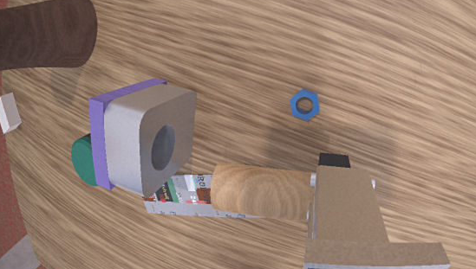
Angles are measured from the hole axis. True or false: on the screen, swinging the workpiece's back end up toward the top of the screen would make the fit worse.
True

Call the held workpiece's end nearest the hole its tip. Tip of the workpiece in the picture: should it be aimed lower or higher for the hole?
higher

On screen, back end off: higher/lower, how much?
Higher, 7°

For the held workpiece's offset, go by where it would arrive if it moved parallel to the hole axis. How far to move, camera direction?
5 mm away from the camera.

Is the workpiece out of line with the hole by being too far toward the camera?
Yes

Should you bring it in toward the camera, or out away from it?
Out away from it

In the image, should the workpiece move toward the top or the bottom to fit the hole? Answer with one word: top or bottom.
top
